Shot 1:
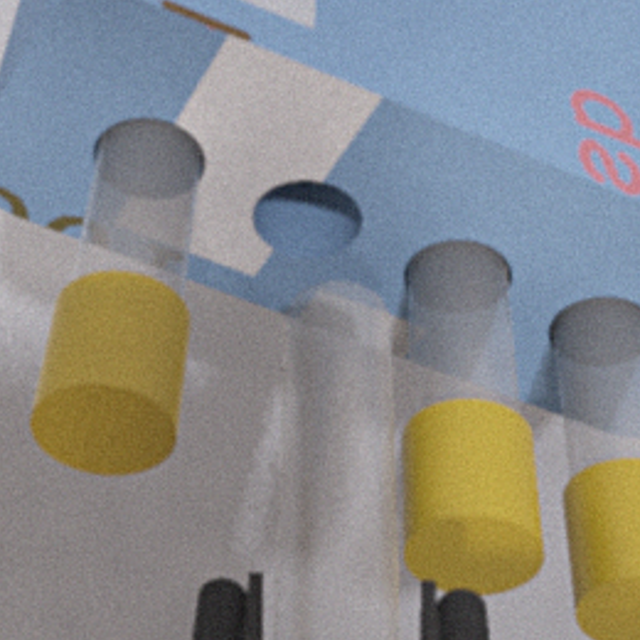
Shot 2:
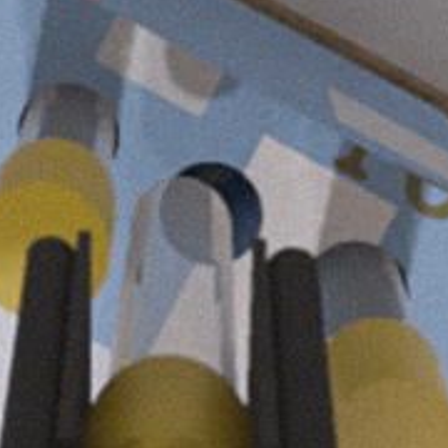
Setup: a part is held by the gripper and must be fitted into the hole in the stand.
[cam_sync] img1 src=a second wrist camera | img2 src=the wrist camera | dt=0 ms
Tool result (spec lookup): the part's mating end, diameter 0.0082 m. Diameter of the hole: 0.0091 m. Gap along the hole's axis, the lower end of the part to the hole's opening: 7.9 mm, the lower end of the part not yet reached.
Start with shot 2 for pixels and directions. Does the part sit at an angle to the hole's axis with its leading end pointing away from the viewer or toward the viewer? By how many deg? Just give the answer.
2 deg away

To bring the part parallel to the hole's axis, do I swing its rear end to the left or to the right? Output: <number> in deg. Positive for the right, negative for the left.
1

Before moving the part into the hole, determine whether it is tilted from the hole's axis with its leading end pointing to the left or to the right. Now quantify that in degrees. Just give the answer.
1 deg right

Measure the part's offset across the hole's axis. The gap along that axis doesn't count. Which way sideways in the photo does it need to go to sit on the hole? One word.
right

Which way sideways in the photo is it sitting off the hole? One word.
left

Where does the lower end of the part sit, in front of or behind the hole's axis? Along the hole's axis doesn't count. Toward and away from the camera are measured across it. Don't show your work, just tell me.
in front

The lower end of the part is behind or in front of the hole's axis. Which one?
in front
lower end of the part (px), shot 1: [337, 311]
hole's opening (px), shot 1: [307, 219]
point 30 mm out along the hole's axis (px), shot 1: [291, 551]
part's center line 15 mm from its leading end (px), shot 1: [337, 481]
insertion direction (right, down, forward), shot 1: [0.06, -0.59, 0.80]
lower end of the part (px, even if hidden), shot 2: [180, 223]
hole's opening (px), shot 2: [211, 213]
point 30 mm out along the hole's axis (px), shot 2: [219, 378]
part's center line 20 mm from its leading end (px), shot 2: [175, 324]
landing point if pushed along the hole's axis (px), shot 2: [181, 189]
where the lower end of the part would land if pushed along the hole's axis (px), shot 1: [339, 237]

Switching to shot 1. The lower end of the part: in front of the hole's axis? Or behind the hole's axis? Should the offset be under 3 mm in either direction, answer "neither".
neither

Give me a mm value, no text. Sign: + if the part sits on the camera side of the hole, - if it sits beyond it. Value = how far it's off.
-1.9
